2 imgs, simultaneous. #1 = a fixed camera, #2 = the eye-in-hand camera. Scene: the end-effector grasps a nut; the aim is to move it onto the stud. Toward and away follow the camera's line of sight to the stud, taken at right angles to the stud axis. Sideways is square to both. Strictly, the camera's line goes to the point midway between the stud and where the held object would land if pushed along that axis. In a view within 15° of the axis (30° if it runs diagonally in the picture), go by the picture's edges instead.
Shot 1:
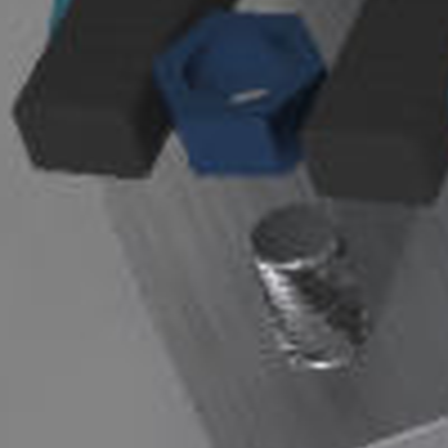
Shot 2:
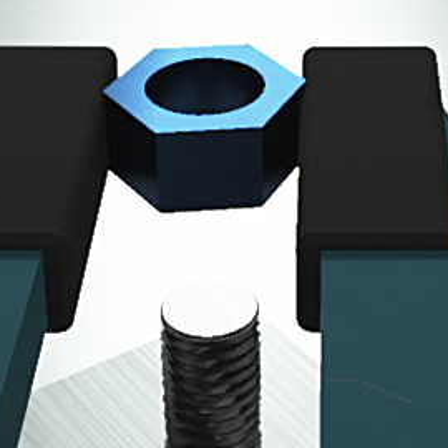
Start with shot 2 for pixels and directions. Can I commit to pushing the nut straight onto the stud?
Yes. It's lined up and straight, so push it straight on.
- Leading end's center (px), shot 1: [257, 126]
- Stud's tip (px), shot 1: [293, 233]
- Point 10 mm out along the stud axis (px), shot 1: [265, 147]
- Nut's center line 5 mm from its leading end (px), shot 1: [243, 81]
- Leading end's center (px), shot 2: [207, 166]
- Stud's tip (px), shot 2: [209, 306]
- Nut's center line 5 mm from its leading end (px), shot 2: [205, 107]
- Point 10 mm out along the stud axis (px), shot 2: [206, 194]
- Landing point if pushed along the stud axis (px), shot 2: [211, 306]
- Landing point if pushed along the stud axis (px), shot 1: [291, 233]
